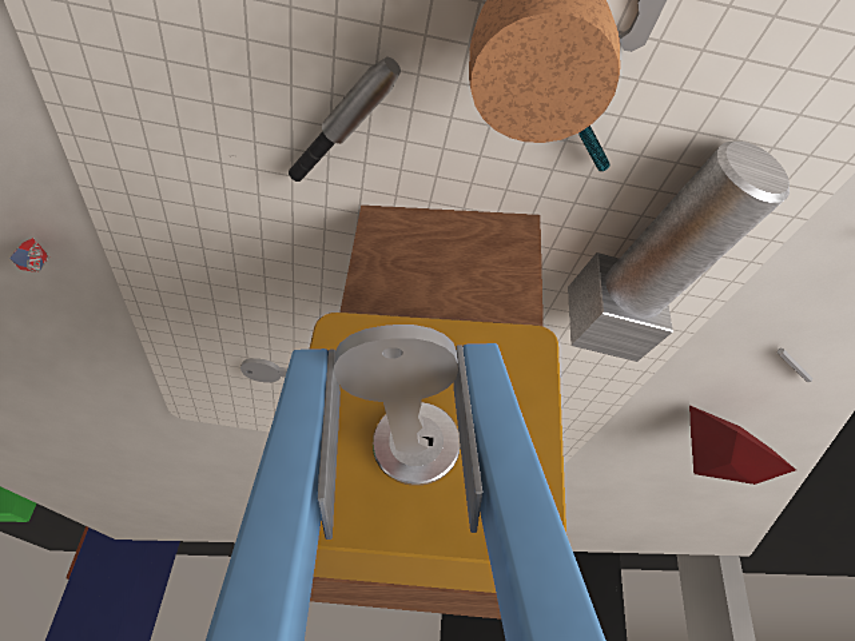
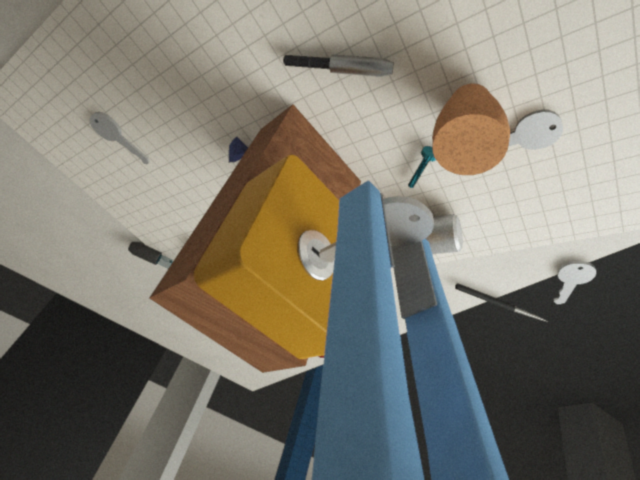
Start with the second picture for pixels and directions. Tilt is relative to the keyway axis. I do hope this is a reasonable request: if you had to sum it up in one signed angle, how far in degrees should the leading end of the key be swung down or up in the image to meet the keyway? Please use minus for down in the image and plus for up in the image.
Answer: +3°
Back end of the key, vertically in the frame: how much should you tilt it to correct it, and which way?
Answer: 3°, down
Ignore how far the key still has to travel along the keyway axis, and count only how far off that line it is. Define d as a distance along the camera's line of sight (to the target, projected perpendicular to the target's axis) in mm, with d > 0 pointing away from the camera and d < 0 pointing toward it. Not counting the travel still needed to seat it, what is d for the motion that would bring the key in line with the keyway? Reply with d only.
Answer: 4
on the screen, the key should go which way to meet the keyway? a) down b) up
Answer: b
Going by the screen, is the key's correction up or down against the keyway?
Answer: The correction is up on the screen.
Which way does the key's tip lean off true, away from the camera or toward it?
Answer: Away
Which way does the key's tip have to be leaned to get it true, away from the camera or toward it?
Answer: Toward
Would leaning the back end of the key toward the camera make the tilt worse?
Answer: Yes
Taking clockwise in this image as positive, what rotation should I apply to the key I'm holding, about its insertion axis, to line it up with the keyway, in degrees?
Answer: +8°
